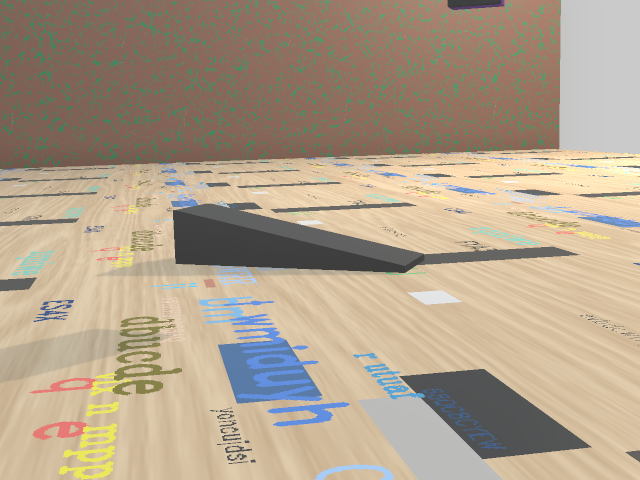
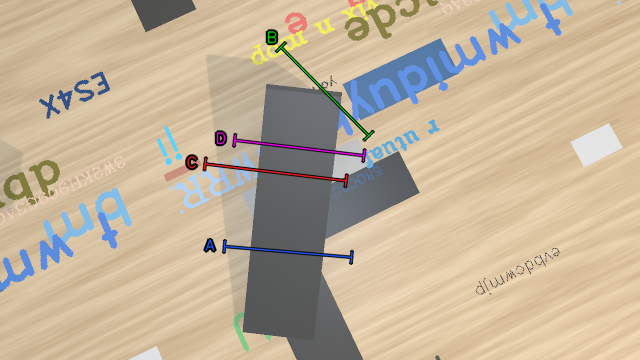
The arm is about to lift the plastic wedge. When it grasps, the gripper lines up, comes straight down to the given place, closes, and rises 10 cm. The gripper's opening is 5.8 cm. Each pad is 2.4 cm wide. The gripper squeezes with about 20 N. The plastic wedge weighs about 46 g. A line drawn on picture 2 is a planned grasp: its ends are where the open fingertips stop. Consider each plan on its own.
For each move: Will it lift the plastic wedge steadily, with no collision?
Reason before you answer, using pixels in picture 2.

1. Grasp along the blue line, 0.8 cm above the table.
Open fingertips: (224, 246) and (351, 257)
Way in: clear.
The fingers overlap it by 0.5 cm from their tips.
Width at the pads: 3.2 cm
Once gripped, the pads press on it head-on.
Weight: about 46 g
Center of mass: (295, 184), 3.0 cm horizontally from the middle of where it's gripped
The pads can hold that.
Answer: Yes

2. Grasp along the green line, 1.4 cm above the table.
Open fingertips: (280, 47) and (368, 135)
Way in: clear.
The fingers overlap it by 1.1 cm from their tips.
They meet a corner or a slope.
That's too steep for friction to hold.
Answer: No

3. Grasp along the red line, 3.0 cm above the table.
Open fingertips: (205, 163) and (346, 180)
Way in: clear.
Between the pads: nothing. They close 1.0 cm short of it.
Answer: No
